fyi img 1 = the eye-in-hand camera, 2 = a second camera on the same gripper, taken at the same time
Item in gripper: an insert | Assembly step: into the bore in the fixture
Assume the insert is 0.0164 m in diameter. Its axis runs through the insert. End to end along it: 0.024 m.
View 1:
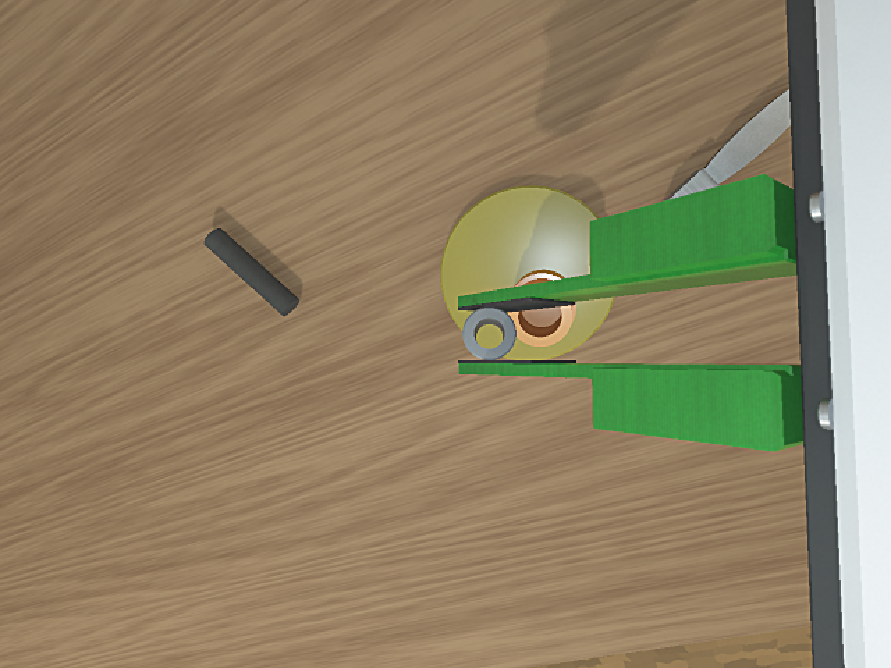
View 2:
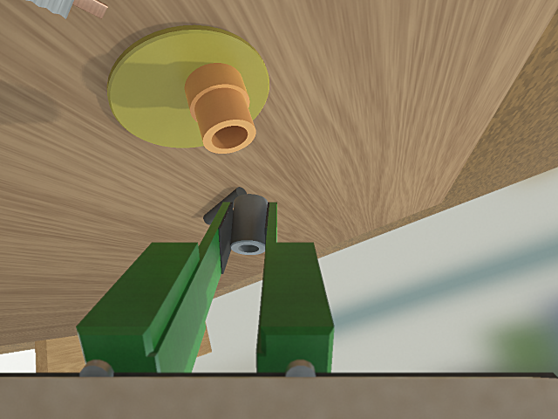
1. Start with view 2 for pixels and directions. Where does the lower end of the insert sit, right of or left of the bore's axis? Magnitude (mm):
right, 0.5 mm
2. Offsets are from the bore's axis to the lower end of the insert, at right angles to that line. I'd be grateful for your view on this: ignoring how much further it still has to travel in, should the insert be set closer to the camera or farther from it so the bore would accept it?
closer
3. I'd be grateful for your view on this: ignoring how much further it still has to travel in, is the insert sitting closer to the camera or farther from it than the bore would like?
farther
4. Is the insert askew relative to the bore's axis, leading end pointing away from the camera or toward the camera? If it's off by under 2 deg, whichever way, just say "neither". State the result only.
away
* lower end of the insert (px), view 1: [489, 337]
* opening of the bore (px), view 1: [539, 316]
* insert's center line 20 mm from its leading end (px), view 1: [489, 333]
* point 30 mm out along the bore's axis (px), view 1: [536, 335]
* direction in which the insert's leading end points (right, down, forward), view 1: [0.09, 0.06, 0.99]
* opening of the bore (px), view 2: [229, 137]
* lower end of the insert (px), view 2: [251, 203]
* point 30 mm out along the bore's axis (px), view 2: [247, 194]
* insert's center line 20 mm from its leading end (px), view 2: [249, 241]
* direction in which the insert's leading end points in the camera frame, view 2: [0.01, -0.87, 0.49]
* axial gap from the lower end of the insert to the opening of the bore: 27.4 mm
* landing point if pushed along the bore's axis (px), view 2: [236, 155]
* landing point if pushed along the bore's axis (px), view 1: [498, 319]
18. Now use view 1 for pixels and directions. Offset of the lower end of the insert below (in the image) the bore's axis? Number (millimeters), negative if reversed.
2.2
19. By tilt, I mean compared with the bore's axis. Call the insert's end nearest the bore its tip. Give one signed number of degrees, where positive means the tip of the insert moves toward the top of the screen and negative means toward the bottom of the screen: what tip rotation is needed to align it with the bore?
18.3
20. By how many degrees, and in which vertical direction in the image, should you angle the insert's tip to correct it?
18.3° up
